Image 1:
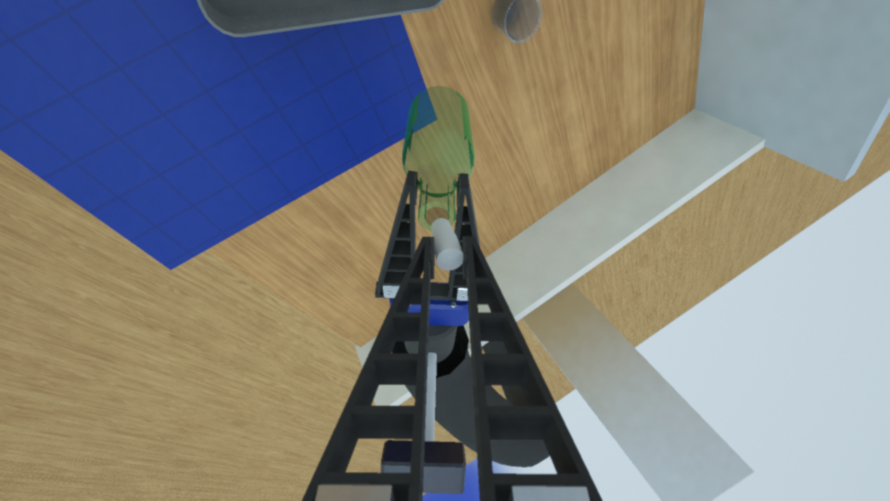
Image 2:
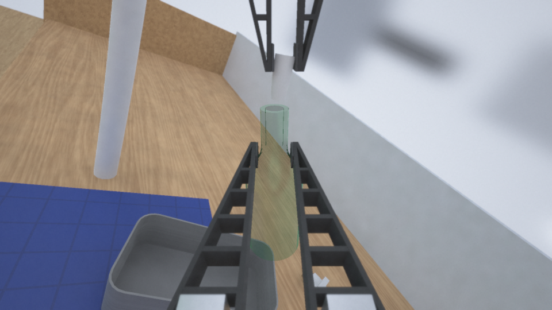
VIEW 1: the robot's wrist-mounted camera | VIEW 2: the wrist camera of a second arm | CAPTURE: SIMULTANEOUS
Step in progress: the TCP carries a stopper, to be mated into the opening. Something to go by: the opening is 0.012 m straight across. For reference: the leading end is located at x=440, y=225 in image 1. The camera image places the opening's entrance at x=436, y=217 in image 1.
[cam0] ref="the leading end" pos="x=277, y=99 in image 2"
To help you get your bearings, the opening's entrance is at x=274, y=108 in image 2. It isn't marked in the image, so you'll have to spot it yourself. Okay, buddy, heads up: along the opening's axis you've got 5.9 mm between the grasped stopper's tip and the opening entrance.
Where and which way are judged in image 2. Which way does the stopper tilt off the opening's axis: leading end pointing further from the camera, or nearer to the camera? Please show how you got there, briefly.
If it were straight, the stopper would be seen about 75° from end-on
It's seen about 80° from end-on
Its rear end leans 80 - 75 = 5° further from the camera, so its leading end points nearer to the camera
Answer: nearer
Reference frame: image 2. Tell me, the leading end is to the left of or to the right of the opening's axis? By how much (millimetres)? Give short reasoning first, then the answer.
Leading end at x=277, y=99, opening at x=274, y=108
Gap along the axis ≈ 5.9 mm
Pushed straight in, it lands at x=277, y=108
Its miss has a component of 3.0 px to the right
Scale that way ≈ 1.57 px/mm
Offset = 3.0 / 1.57 = 1.9 mm
Answer: 1.9 mm right
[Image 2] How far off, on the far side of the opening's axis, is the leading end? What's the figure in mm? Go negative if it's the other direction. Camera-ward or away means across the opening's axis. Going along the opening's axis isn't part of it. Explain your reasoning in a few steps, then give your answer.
Image 2: leading end at x=277, y=99, opening at x=274, y=108
Image 1: leading end at x=440, y=225, opening at x=436, y=217
Let g be the gap along the axis, d the offset away from image 2's camera, and s the offset to the right in image 2
s ≈ 1.9 mm
In image 2 it looks 5.4 mm out along the axis: 0.95 g + 0.3 d = 5.4
In image 1 it looks 4.1 mm out along the axis: 0.6 g - 0.8 d + 0.03 s = 4.1
Solving: g = 5.9 mm, d = -0.6 mm
Answer: -0.6
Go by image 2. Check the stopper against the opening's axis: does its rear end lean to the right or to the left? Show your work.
Leading end at x=277, y=99
20 mm back along its center line: x=283, y=65
If it were straight, that would be at x=277, y=65
The difference has a component of 5.5 px to the right
At about 1.7 px/mm, that's 5.5 / 1.7 = 3.2 mm
Its rear end leans asin(3.2 / 20) = 9° that way, so its leading end points to the left
Answer: right
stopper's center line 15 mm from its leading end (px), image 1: x=445, y=244
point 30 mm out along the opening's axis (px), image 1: x=435, y=259
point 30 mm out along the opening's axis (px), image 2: x=274, y=58
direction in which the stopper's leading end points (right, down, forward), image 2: [-0.16, 0.90, 0.40]
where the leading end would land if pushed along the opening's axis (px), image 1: x=440, y=218
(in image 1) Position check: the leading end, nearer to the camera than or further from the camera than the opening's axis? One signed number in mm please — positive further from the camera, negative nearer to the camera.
0.8
